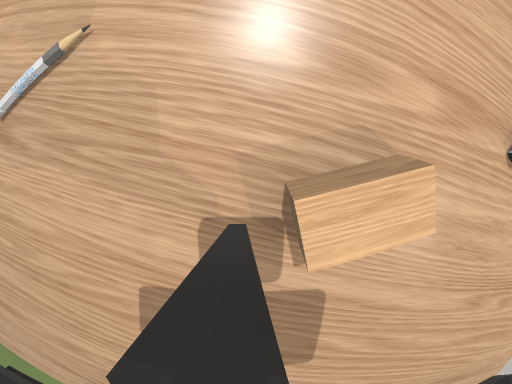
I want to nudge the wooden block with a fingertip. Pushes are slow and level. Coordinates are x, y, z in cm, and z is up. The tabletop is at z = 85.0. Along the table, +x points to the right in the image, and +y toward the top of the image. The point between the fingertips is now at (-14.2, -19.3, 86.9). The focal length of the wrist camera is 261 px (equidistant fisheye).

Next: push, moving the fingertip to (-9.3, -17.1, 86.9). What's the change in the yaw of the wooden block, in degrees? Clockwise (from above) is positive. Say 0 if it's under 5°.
17
